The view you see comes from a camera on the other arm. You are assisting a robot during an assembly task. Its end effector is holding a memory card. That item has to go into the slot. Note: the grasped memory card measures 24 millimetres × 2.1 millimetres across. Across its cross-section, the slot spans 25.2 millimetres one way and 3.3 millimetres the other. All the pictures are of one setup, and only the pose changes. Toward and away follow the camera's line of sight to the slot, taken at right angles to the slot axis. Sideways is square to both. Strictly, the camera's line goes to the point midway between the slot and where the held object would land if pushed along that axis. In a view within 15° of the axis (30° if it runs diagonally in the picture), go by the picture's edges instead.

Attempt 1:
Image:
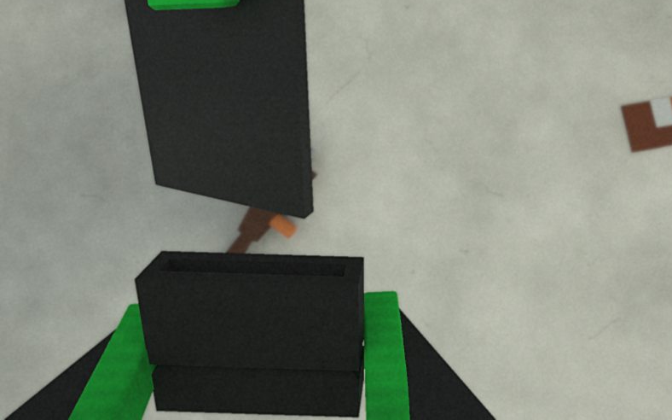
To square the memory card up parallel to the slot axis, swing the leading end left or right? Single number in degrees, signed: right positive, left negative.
-0.9
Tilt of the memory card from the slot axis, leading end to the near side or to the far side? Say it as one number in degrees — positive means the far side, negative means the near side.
3.1
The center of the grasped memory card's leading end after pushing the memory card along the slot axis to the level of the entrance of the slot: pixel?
(237, 267)

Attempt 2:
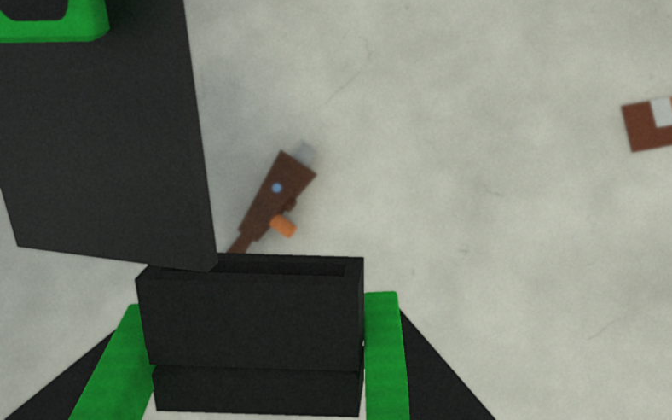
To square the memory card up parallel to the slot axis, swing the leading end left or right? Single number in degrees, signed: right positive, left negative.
-1.4
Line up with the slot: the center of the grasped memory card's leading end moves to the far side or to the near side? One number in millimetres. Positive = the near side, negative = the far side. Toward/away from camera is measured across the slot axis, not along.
-6.2
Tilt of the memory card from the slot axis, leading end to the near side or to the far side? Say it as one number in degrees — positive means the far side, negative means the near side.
1.7
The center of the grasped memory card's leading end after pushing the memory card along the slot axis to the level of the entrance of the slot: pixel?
(127, 317)

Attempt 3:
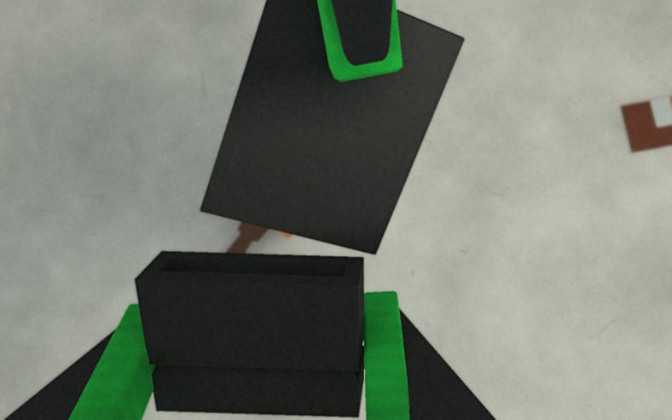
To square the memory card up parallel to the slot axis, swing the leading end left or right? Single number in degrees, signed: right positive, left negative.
20.7
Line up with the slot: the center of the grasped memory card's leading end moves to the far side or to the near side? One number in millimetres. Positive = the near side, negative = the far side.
-2.1
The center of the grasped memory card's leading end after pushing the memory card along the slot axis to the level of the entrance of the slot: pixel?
(294, 270)

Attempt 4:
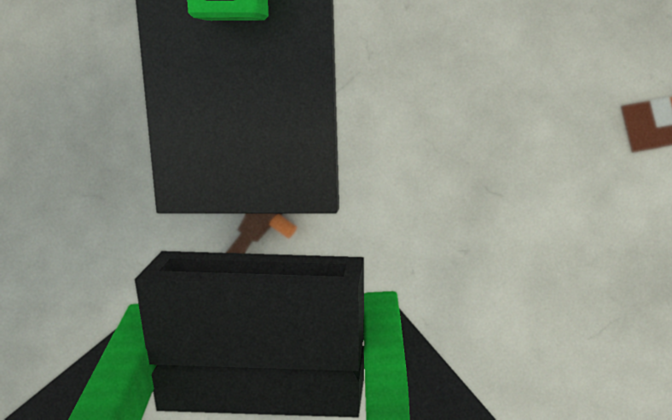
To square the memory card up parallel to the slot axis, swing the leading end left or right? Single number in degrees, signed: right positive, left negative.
0.9
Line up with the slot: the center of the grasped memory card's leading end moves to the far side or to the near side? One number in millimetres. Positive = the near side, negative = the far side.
0.0
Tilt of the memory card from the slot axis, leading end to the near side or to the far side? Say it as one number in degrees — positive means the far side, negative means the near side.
-8.3
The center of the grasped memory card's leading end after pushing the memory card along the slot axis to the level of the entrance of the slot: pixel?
(253, 267)

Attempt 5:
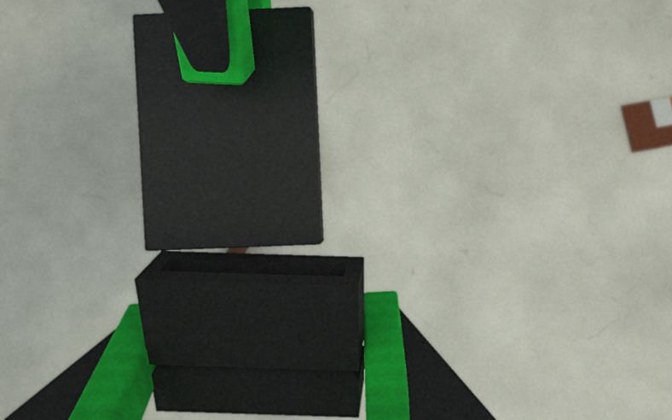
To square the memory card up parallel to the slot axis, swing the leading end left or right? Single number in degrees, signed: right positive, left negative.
2.0
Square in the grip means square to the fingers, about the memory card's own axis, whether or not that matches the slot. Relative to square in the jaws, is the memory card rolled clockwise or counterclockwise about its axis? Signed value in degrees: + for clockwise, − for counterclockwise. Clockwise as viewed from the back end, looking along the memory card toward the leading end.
-1.8
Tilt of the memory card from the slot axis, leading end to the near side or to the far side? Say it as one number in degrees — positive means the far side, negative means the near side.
-17.9
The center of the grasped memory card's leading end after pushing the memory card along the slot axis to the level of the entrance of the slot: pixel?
(237, 267)

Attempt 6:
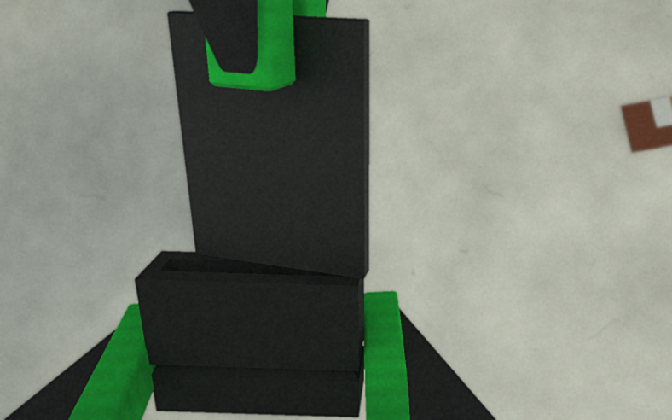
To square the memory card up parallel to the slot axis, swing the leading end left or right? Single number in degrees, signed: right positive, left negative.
0.0
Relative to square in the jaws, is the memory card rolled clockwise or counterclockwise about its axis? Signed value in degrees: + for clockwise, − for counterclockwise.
-4.8
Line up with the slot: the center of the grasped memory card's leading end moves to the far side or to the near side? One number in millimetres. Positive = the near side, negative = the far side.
-3.7
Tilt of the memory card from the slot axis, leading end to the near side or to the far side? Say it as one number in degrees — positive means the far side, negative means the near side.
0.0
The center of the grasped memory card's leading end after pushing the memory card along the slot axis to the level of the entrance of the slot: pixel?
(281, 277)

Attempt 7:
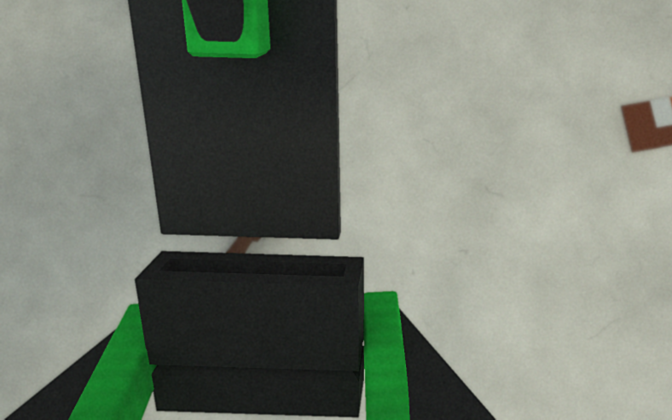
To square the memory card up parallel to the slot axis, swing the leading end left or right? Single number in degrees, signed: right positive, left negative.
0.0
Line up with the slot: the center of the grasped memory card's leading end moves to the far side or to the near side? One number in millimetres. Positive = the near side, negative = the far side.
0.0
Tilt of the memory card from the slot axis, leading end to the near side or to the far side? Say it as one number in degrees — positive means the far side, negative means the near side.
0.0
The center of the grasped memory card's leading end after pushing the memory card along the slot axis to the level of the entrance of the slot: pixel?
(254, 267)

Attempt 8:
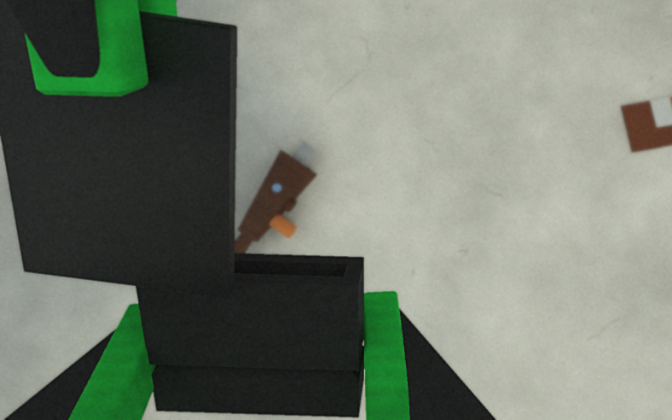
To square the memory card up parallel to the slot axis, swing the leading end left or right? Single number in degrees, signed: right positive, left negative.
4.4
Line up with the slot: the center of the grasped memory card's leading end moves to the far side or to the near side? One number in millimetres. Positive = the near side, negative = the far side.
-3.6
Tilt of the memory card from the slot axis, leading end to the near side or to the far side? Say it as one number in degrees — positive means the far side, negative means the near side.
6.4
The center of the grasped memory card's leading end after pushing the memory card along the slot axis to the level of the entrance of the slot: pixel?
(135, 304)
